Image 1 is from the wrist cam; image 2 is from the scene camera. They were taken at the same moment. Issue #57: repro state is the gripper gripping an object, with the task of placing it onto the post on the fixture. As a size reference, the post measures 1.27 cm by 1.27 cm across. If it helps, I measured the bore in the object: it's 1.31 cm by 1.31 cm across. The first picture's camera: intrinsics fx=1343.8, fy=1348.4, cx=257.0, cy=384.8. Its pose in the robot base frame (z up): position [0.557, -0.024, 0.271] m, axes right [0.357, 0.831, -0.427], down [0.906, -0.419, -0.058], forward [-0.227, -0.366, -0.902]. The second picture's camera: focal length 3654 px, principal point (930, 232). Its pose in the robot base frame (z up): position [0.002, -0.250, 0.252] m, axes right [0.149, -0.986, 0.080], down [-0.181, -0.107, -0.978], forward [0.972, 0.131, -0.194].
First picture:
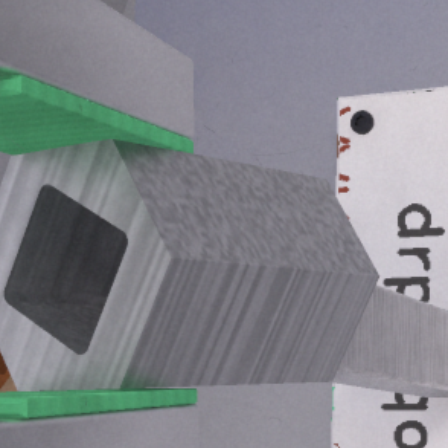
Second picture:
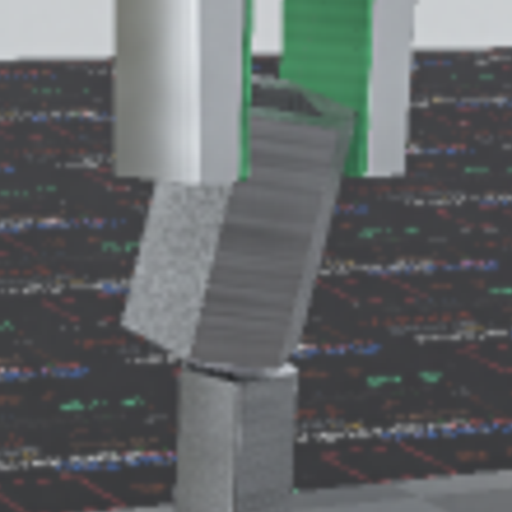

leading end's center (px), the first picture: (283, 284)
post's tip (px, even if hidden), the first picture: (274, 315)
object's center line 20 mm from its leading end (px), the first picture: (178, 276)
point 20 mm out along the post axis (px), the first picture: (199, 296)
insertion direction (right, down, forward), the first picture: [0.43, 0.06, 0.90]
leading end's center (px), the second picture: (210, 337)
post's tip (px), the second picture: (239, 363)
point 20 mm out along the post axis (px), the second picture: (245, 231)
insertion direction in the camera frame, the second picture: [-0.08, 0.98, 0.19]
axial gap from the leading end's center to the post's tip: 3.9 mm
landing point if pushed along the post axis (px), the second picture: (209, 362)
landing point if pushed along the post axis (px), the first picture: (296, 288)
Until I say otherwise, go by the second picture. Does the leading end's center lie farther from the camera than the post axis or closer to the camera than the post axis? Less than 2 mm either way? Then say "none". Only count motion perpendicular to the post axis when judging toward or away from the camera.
none
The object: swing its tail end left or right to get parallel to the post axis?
left
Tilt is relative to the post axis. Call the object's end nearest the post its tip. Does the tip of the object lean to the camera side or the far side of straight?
It leans to the far side, by 4°.
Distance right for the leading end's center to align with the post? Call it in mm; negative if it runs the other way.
4.4
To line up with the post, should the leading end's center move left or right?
right
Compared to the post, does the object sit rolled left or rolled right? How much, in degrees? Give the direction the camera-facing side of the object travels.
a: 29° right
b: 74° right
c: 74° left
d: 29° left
d
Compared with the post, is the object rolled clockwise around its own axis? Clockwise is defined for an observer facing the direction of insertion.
yes
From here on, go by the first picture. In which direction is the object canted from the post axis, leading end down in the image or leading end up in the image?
up
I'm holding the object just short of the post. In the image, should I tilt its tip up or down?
Down
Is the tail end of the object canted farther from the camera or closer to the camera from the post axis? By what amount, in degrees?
9° farther
